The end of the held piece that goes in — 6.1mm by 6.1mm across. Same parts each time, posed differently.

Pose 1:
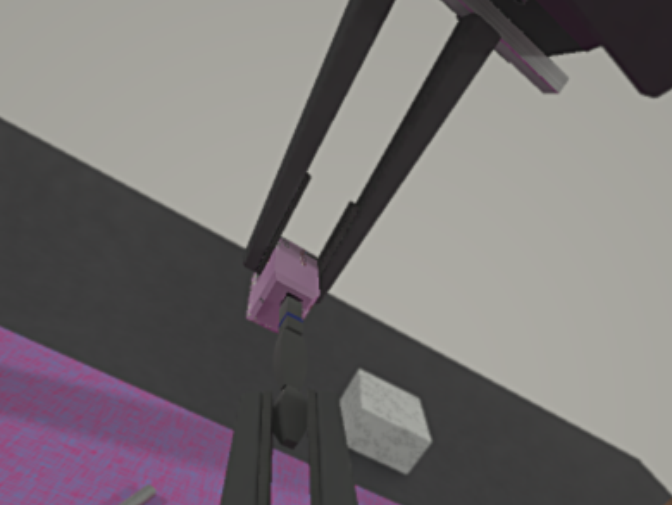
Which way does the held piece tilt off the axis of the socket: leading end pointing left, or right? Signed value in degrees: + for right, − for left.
0
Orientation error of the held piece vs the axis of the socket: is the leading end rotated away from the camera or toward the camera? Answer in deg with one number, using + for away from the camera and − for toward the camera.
0
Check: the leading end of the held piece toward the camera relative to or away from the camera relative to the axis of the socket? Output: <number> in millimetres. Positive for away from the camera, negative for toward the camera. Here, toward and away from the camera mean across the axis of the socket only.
0
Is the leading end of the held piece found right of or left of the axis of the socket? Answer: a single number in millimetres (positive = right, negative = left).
0
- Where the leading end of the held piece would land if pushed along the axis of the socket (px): x=290, y=302

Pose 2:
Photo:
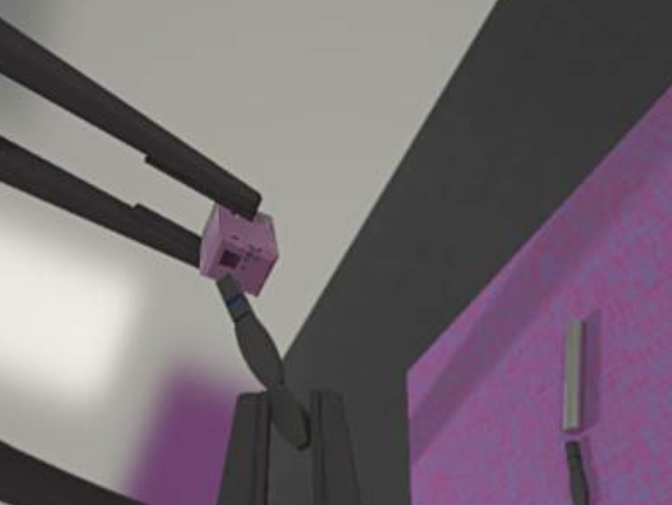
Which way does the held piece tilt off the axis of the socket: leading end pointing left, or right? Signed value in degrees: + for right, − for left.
-16
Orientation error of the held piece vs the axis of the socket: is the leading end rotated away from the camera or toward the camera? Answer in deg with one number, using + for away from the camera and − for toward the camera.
-8
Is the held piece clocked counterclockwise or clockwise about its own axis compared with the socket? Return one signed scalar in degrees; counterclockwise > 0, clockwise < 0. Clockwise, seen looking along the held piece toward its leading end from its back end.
-31
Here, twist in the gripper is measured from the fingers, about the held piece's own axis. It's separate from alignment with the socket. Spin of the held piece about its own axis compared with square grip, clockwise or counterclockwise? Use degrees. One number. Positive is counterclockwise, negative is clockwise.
28
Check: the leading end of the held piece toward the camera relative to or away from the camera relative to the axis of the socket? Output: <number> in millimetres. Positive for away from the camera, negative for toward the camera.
3
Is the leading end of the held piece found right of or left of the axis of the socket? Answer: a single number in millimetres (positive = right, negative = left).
-1
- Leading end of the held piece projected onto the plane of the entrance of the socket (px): x=227, y=267

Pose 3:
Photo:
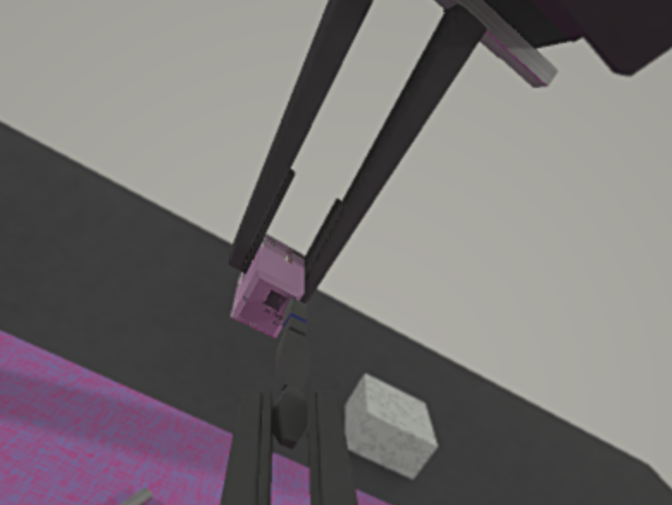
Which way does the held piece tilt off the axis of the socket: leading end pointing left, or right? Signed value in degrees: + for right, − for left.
1
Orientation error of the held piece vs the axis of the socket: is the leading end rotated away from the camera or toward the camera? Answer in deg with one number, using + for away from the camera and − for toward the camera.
0
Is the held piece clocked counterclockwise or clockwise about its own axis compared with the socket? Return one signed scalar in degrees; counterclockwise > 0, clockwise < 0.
1
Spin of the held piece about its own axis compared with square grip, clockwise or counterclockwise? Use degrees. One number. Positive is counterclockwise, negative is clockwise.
-29
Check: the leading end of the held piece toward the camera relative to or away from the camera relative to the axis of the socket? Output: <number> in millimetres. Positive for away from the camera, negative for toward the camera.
2
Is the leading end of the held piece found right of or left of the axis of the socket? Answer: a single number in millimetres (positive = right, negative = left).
8
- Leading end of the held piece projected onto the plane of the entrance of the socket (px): x=295, y=306

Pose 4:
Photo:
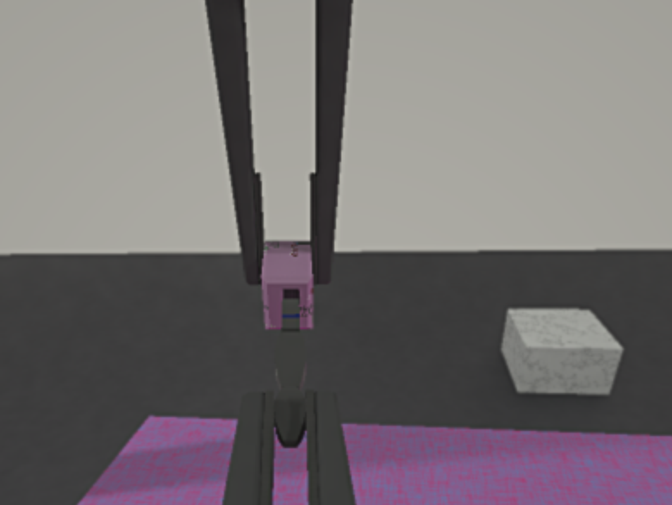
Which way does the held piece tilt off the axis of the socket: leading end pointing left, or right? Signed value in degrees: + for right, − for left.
0
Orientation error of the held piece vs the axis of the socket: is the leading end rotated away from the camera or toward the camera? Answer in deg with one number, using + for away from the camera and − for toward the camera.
0
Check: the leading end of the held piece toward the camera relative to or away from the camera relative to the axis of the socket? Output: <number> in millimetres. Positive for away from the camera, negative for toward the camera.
0
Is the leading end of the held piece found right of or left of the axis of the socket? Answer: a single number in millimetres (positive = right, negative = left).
0
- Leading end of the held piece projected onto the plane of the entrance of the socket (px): x=291, y=296

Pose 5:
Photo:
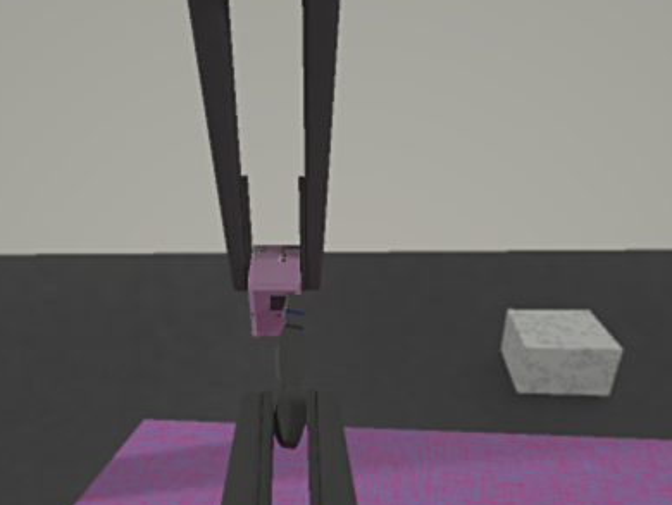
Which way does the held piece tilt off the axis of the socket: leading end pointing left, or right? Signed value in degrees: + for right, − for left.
1
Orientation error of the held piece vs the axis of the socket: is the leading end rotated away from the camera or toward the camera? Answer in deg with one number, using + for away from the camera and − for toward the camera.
-2
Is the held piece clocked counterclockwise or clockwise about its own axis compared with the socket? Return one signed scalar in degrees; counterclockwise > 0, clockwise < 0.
-14
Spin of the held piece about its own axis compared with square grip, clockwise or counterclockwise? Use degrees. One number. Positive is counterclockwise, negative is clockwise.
-14
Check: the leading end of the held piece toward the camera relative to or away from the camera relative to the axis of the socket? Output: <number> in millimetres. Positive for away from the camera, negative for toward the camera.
-2
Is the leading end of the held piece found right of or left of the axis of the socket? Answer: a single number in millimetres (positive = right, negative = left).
5
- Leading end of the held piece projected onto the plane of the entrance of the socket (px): x=293, y=300
